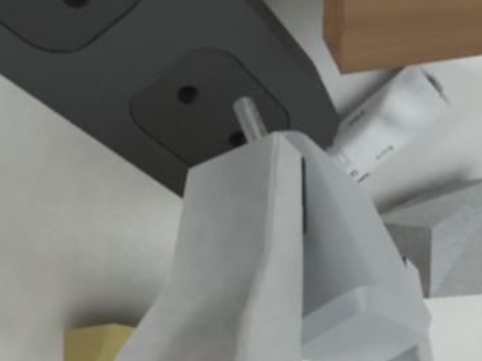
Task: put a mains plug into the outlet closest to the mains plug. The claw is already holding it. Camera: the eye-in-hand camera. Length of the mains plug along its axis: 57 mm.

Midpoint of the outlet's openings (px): (214, 118)
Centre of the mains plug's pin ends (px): (266, 122)
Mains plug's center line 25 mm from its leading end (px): (304, 207)
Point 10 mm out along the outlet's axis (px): (221, 144)
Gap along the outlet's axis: 13 mm
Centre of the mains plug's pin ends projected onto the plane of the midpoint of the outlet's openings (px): (255, 91)
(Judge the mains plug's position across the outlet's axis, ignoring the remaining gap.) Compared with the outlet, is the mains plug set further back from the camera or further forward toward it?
Further forward
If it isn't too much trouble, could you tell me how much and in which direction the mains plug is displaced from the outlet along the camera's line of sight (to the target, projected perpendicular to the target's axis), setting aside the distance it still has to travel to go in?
5 mm toward the camera
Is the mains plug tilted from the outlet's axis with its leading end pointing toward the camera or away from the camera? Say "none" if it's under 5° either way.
Toward
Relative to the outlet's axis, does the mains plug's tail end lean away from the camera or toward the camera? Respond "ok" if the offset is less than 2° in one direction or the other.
Away
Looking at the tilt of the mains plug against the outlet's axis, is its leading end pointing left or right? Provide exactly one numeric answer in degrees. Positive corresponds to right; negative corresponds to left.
-4.8
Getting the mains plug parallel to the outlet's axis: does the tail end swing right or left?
Left
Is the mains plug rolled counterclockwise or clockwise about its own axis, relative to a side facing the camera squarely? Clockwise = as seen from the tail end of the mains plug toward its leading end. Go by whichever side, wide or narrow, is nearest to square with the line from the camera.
Counterclockwise
